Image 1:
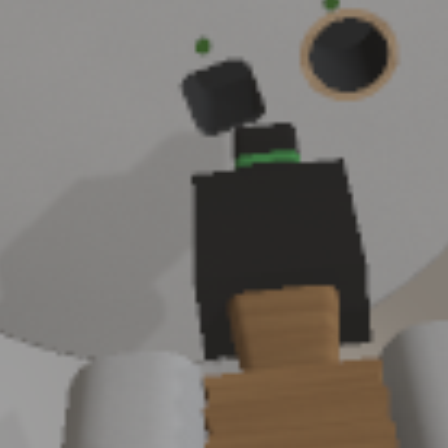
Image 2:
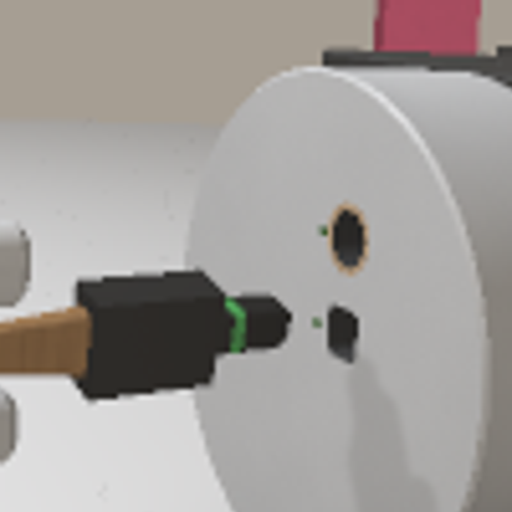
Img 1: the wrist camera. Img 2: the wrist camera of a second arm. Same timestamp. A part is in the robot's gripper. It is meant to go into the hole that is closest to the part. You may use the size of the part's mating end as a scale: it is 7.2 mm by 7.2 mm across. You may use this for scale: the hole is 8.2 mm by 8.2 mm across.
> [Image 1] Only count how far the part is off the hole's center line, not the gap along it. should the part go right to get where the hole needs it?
no
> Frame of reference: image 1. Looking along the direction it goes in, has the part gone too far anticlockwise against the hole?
No
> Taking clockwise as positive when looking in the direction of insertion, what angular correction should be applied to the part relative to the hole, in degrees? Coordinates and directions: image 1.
-14°
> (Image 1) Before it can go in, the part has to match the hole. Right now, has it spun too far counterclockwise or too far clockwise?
clockwise
